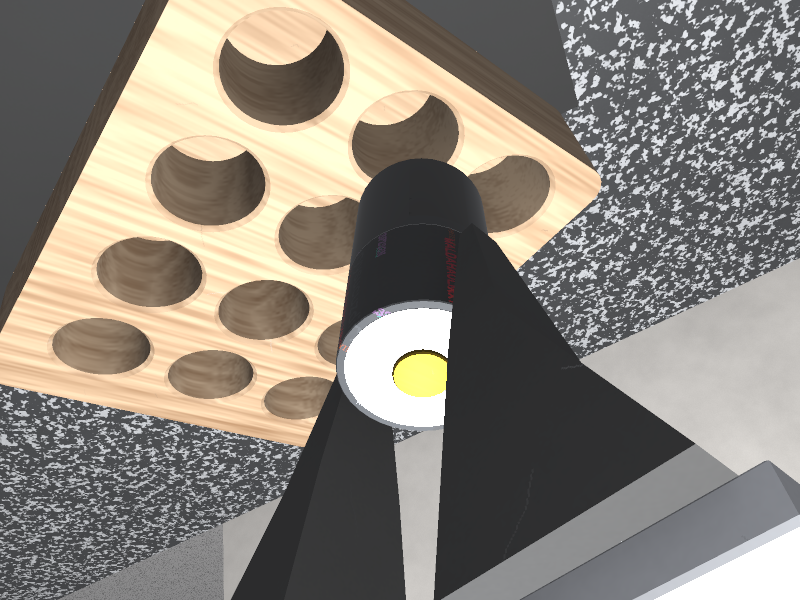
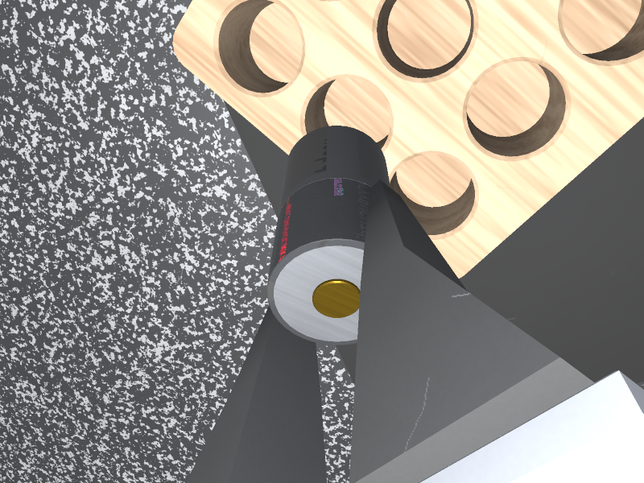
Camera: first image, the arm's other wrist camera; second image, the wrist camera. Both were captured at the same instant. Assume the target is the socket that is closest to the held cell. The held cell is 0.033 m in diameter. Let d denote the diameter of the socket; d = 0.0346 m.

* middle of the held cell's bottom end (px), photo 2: (336, 172)
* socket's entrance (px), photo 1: (406, 144)
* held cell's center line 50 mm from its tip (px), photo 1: (422, 335)
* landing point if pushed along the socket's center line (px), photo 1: (391, 124)
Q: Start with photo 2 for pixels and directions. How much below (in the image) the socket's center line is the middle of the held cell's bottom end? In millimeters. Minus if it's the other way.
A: 8
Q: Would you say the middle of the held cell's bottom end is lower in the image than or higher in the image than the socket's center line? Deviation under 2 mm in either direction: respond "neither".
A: lower
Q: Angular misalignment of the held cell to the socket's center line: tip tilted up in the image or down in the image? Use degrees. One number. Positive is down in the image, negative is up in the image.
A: -12.6
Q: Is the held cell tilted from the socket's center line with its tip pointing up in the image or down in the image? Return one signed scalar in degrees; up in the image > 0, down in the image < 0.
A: 12.6
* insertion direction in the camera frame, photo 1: [-0.19, -0.73, 0.66]
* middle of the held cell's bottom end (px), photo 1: (420, 216)
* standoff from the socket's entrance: 43 mm
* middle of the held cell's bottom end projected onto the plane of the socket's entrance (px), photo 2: (357, 143)
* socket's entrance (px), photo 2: (346, 123)
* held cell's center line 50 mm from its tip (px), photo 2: (336, 267)
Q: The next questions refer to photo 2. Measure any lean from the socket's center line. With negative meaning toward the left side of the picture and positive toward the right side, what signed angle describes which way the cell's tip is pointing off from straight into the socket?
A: -11.4°
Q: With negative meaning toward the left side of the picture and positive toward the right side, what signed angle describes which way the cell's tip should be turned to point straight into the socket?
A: +11.4°
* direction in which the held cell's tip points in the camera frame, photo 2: [0.02, -0.58, 0.81]
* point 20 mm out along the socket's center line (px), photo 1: (419, 183)
